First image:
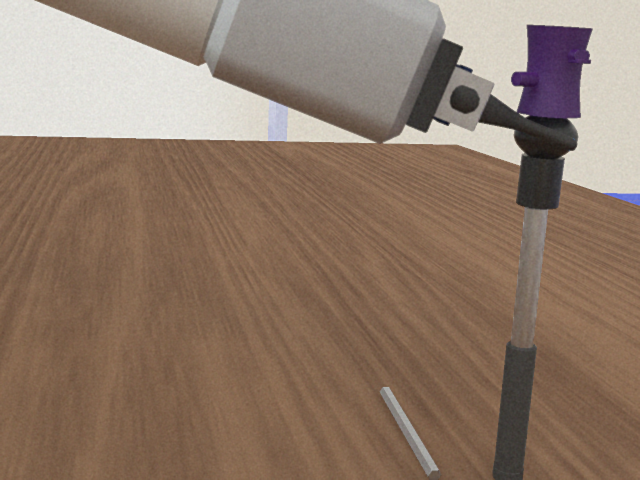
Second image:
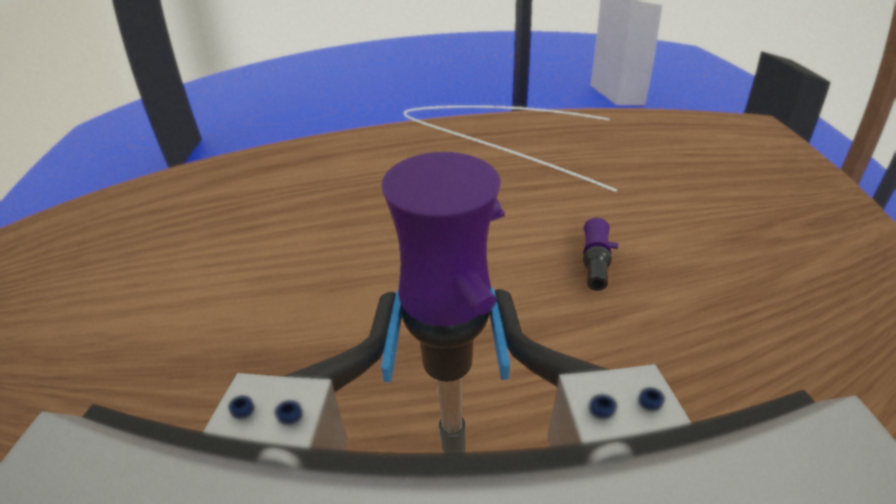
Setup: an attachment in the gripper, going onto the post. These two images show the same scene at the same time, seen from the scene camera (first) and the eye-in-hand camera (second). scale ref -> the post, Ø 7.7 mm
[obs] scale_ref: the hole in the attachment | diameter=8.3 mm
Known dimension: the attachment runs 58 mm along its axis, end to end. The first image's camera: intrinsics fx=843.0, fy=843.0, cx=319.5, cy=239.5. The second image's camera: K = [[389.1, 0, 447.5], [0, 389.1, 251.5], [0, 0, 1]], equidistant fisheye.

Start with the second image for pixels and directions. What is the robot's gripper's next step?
It's lined up and straight, so slide it straight on.
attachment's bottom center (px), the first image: (536,205)
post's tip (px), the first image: (536,207)
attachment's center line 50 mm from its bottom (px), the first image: (556,52)
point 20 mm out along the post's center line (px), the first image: (543,148)
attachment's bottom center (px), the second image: (447,360)
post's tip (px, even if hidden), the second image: (447,362)
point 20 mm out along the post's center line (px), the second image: (444,320)
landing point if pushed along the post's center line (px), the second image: (447,362)
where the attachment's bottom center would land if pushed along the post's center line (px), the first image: (536,207)
